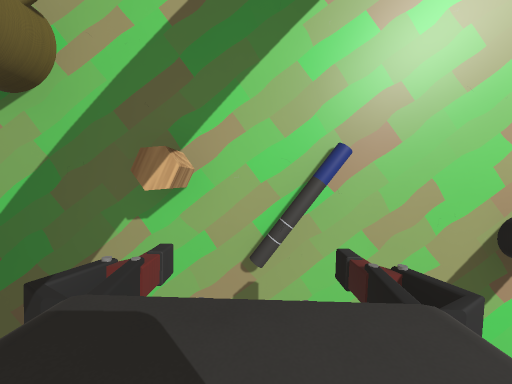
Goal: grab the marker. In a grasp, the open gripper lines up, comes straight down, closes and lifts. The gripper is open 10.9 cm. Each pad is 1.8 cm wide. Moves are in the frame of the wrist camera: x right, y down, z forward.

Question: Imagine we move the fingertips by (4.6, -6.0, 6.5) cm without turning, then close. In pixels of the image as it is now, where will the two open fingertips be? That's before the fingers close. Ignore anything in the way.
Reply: (246, 176) and (359, 179)

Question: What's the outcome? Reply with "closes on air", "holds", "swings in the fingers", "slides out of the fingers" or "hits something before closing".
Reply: holds
